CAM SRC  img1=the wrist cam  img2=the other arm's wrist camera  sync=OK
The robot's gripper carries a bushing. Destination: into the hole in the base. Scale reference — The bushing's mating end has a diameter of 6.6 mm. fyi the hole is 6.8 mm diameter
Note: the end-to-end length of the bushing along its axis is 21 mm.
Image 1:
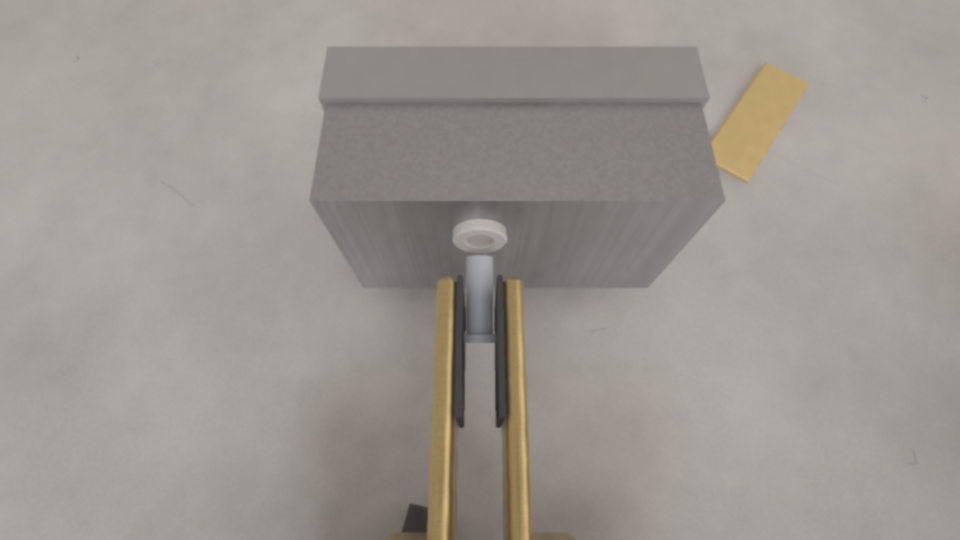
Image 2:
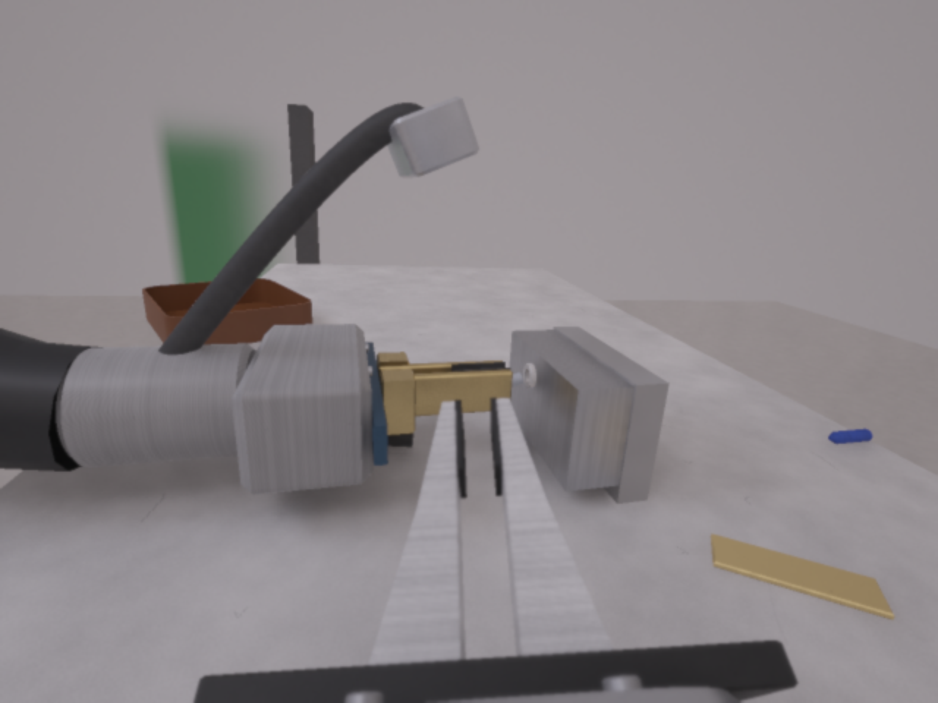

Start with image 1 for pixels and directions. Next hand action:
Swing the bushing's back end 17.1° to the near side, pivoting on its leading end. Move the bushing 1.2 mm to the near side. Then slide it straight in.
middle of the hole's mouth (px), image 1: [479, 242]
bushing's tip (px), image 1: [479, 257]
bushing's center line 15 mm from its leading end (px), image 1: [479, 317]
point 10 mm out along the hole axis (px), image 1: [479, 278]
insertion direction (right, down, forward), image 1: [0.00, -0.92, 0.40]
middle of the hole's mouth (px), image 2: [527, 375]
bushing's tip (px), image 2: [520, 378]
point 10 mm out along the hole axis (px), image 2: [510, 376]
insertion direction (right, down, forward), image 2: [0.97, -0.03, 0.25]
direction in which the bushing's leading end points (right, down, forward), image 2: [0.94, -0.31, 0.15]
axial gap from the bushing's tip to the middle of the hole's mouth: 3.7 mm
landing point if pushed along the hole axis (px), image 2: [527, 377]
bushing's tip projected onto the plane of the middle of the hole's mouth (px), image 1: [479, 244]

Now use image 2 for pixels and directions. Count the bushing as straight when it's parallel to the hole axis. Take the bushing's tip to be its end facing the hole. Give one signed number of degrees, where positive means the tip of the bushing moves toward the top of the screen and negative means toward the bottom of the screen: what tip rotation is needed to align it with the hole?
-15.8
